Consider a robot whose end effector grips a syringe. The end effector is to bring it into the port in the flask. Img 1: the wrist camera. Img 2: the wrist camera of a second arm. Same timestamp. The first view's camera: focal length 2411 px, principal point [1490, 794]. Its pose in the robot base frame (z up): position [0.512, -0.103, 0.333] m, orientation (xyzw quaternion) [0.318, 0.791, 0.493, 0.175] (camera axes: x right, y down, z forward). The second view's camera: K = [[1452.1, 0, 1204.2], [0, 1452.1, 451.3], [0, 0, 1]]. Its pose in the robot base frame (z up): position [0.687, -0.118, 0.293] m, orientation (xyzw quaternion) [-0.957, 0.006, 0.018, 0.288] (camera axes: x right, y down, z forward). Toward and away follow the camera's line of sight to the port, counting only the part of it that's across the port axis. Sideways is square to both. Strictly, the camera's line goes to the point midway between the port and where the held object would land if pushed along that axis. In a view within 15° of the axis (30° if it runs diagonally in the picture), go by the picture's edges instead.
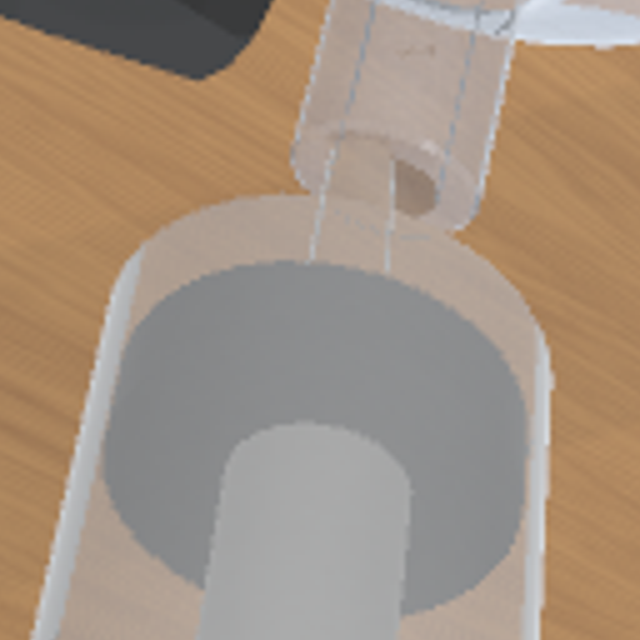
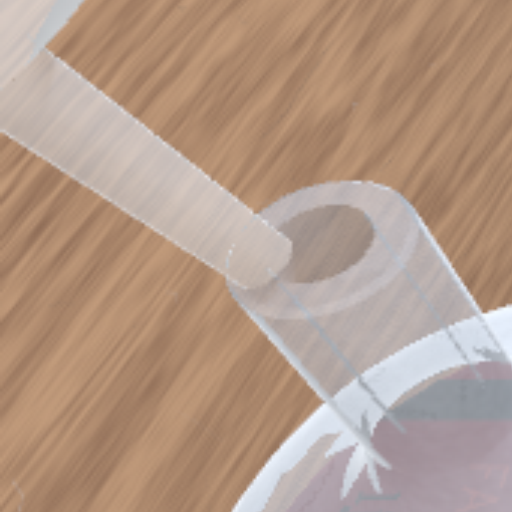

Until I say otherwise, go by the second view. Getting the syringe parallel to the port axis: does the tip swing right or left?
left
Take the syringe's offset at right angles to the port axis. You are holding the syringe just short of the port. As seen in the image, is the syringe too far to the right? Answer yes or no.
No
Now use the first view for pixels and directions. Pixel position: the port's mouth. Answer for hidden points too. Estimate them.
[385, 185]
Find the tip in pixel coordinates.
[362, 163]
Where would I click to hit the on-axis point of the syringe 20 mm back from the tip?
[333, 383]
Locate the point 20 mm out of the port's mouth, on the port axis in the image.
[319, 467]
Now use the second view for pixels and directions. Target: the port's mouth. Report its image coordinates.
[319, 243]
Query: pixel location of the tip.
[265, 263]
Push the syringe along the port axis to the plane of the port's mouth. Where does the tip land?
[272, 271]
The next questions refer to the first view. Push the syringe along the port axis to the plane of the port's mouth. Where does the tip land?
[364, 153]
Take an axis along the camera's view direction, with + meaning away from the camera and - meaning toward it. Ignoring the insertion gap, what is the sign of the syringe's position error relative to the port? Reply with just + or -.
-
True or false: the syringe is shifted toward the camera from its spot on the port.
True
